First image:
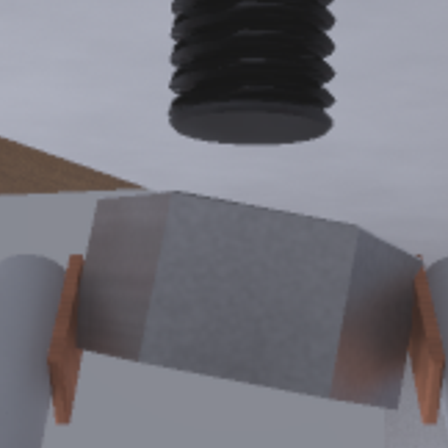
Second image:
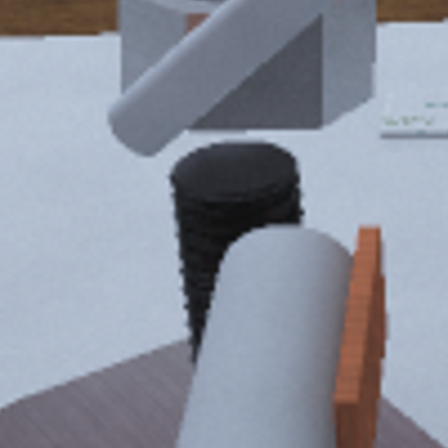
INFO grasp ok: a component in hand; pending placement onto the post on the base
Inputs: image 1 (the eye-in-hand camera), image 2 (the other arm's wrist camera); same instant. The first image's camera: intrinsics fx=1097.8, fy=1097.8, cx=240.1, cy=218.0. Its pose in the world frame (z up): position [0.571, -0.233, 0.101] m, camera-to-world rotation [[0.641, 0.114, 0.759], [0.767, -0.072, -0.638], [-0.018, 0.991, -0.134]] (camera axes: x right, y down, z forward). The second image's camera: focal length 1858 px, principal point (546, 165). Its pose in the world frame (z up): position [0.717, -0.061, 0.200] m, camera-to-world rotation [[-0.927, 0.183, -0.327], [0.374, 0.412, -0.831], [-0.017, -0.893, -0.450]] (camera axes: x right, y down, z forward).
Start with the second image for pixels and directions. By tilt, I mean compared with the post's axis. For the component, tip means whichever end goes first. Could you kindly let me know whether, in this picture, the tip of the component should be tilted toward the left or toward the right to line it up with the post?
The tip should be tilted toward the right.
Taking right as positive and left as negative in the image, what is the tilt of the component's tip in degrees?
-5°
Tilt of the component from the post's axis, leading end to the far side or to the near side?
near side
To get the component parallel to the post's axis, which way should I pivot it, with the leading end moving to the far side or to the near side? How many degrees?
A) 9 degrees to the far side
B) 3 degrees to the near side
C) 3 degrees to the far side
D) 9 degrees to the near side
A
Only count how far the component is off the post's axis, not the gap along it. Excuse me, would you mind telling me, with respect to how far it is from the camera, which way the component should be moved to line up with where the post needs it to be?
Farther from the camera
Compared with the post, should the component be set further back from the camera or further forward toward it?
Further back
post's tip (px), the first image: (251, 129)
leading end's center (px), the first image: (260, 227)
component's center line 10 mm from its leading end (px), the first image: (243, 315)
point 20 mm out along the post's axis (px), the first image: (248, 300)
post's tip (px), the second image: (234, 166)
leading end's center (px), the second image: (250, 100)
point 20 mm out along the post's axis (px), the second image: (221, 45)
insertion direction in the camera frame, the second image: [0.02, 0.89, 0.45]
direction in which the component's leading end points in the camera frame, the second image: [-0.03, 0.95, 0.30]
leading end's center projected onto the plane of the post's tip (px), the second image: (257, 173)
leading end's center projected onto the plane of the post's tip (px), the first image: (262, 121)
